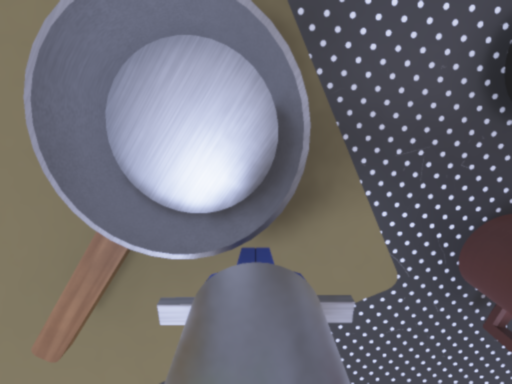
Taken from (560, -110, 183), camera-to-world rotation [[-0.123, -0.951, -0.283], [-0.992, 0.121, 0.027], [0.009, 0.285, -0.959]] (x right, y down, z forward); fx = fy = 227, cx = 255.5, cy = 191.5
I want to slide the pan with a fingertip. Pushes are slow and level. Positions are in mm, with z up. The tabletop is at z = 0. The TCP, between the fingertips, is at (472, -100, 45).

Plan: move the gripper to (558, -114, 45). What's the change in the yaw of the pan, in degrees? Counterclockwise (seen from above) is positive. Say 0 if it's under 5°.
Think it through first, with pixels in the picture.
The push goes from (255, 257) to (262, 126).
In the picture, it goes mostly up.
The center of mass is at (181, 144). Projected to the push's height, it's at (168, 148).
The push's line passes right of the center of mass.
Pushing up, right of the center of mass, turns it counterclockwise.
Answer: 37

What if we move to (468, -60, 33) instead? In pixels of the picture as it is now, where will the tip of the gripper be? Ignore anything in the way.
(203, 258)

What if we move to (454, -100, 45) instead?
(258, 279)

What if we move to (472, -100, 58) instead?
(256, 268)

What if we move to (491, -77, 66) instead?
(212, 252)
